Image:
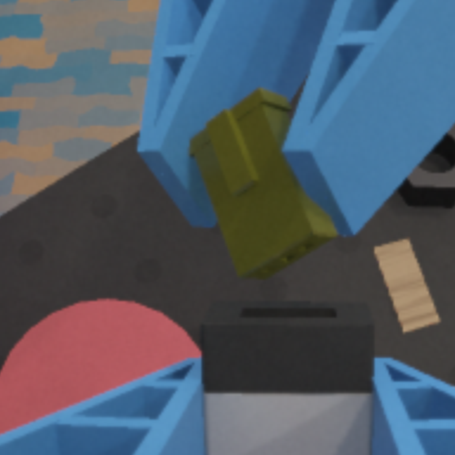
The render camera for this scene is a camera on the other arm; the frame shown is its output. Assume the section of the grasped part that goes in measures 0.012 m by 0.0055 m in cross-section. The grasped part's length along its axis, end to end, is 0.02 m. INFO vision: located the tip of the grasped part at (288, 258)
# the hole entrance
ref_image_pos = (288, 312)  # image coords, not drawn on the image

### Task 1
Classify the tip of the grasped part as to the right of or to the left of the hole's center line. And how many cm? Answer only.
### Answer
0.0 cm
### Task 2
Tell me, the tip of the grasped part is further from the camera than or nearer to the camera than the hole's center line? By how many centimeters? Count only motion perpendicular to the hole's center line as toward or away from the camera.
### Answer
nearer, 0.9 cm
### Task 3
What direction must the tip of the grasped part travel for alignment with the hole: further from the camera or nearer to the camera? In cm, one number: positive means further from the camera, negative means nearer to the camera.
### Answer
0.9
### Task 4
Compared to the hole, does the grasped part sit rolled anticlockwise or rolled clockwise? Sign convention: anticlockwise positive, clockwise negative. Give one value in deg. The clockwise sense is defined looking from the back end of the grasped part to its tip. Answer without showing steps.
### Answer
-31.1
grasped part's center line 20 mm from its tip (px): (234, 120)
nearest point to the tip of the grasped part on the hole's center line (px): (288, 248)
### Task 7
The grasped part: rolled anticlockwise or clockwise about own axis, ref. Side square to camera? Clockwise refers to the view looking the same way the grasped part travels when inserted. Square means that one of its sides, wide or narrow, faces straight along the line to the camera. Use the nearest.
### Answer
clockwise
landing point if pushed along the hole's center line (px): (288, 327)
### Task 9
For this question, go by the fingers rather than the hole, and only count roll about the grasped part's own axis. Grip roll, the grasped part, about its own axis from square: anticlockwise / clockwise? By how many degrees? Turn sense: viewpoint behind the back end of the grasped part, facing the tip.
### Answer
clockwise, 6.4°
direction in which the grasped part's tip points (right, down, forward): [0.37, 0.88, -0.30]
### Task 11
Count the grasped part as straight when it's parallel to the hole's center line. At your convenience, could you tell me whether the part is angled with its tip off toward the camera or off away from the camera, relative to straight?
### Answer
Toward
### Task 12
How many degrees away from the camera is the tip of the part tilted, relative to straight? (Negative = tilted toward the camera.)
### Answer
-26.1°
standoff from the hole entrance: 0.9 cm
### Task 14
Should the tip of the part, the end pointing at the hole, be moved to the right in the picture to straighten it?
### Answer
No
